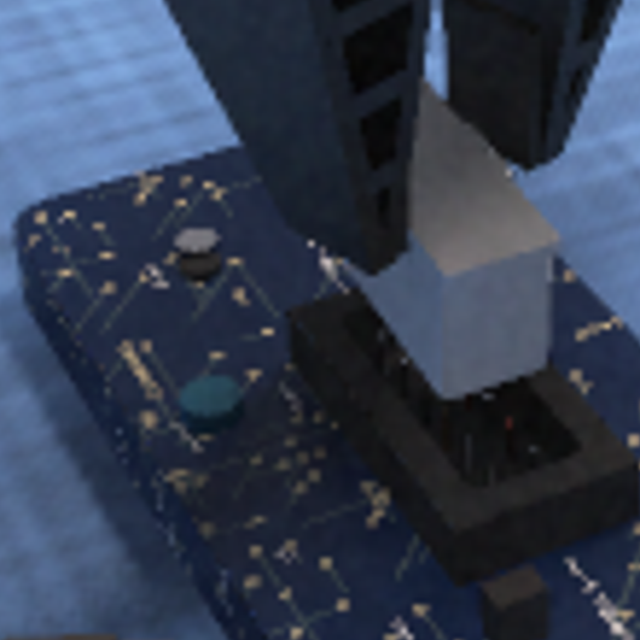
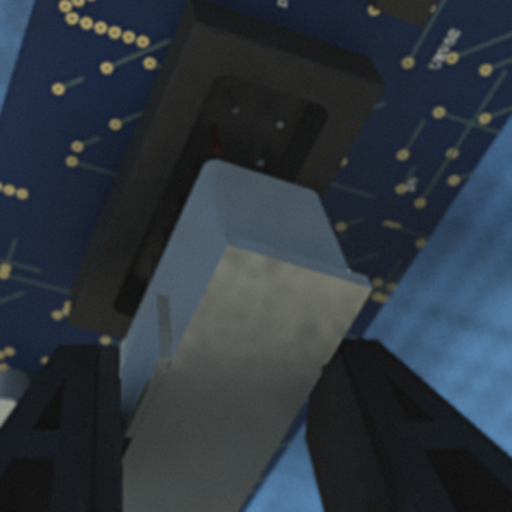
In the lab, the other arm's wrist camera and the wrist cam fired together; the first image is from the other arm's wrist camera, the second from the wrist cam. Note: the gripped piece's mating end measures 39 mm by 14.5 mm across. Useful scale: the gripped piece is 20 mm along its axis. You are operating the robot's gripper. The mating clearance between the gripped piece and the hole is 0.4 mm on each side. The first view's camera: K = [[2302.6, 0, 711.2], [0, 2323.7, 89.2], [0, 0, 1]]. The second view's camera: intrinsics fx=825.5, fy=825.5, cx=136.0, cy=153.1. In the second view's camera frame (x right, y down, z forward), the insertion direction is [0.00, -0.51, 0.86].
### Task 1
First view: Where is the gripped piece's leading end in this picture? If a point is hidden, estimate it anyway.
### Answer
(427, 291)
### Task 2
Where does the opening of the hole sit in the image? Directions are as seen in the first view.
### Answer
(455, 380)
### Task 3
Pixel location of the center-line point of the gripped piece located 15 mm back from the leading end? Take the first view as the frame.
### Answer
(427, 194)
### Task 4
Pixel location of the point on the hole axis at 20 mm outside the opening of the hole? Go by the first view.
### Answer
(450, 247)
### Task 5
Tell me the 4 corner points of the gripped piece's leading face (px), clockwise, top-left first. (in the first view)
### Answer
(310, 220), (412, 191), (551, 367), (443, 403)
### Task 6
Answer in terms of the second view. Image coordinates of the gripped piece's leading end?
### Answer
(202, 303)
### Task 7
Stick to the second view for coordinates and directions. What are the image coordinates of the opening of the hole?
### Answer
(212, 217)
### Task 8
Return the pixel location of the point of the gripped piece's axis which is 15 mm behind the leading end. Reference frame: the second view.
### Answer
(213, 387)
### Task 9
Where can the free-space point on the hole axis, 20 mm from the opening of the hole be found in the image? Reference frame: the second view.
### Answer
(227, 322)
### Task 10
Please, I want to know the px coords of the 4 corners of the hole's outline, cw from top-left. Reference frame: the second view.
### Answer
(217, 70), (333, 108), (209, 337), (109, 310)
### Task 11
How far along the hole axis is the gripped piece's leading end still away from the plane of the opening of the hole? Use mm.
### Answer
9.6 mm
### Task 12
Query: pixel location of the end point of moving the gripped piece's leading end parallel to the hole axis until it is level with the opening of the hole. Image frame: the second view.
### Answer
(197, 255)
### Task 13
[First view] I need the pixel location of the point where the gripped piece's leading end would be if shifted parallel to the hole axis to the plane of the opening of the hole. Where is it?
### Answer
(429, 353)
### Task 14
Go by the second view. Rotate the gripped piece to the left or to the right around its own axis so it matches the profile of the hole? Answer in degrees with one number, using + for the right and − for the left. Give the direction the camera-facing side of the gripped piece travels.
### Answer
0
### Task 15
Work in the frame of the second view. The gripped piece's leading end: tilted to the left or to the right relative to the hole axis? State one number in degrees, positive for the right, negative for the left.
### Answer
-1
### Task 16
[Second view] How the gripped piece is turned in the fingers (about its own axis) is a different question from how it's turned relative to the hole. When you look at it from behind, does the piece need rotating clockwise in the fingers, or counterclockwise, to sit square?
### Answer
counterclockwise
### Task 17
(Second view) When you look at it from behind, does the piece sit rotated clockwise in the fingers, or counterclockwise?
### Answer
clockwise
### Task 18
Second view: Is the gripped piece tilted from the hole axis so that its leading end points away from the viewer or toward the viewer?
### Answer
Away
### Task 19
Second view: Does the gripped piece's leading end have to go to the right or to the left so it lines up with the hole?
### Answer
Right
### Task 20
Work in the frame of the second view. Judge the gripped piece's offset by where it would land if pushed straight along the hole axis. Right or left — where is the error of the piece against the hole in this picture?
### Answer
Left
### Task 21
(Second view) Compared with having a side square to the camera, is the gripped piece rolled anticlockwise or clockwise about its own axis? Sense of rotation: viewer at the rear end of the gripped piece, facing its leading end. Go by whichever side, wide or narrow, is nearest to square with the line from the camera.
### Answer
Clockwise
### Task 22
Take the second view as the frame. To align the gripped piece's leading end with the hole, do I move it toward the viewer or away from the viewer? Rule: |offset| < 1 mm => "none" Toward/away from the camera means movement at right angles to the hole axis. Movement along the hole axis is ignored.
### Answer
Toward
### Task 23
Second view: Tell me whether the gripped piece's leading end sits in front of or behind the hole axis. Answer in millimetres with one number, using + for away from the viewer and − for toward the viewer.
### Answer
+6.0
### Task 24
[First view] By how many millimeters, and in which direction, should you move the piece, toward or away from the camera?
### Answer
5.8 mm toward the camera
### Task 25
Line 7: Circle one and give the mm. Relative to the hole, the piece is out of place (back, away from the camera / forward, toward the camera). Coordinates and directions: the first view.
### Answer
Back, away from the camera, 5.8 mm
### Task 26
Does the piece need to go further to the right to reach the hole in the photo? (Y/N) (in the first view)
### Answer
Y
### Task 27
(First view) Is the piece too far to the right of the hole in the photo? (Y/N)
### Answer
N
